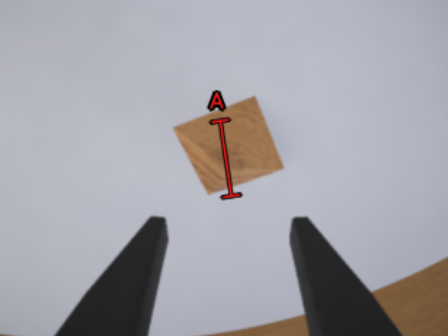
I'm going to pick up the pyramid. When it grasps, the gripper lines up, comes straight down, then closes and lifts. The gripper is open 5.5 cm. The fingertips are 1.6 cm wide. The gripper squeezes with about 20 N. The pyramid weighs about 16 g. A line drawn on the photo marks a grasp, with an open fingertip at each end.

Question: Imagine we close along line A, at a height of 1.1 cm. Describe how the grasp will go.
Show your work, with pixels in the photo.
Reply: Open fingertips: [220, 120] and [231, 196]
Way in: clear.
The fingers overlap it by 0.9 cm from their tips.
They meet a corner or a slope.
That's too steep for friction to hold.
Answer: It slips out of the fingers as they lift.
